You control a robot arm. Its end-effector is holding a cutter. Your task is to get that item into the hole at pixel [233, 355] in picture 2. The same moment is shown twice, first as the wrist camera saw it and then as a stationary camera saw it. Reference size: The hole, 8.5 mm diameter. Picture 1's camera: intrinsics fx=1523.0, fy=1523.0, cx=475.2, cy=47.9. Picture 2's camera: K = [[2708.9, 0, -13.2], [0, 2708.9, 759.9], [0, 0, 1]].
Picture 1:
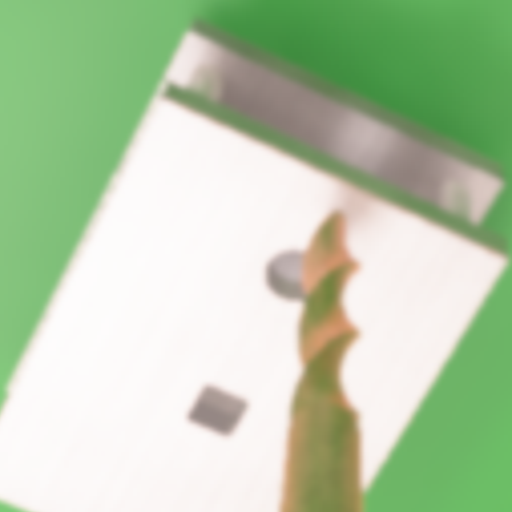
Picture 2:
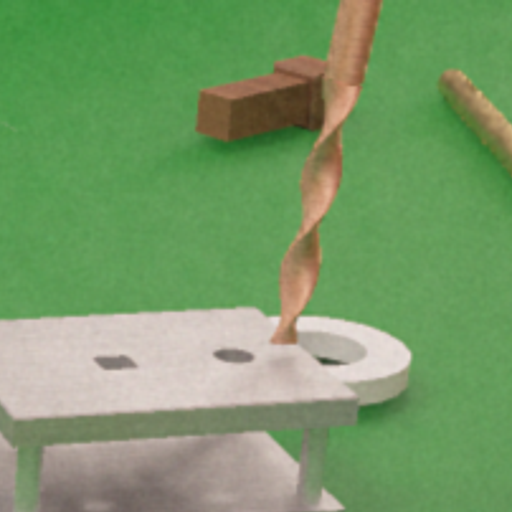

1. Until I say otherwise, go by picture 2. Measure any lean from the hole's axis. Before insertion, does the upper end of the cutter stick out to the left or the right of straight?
right

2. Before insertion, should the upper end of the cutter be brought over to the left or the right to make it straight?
left

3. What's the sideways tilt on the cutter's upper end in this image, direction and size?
Right, 6°

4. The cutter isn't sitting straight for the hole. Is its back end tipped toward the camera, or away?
Away

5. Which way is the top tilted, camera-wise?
Away from the camera.

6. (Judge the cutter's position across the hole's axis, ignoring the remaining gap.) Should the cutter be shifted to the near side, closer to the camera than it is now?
Yes

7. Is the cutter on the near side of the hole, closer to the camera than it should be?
No

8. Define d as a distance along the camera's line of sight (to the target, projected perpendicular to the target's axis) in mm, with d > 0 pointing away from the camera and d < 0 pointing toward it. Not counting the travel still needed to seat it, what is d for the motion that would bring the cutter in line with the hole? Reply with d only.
-2.6

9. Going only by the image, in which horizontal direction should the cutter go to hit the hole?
Leftward

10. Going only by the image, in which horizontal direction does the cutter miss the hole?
Rightward
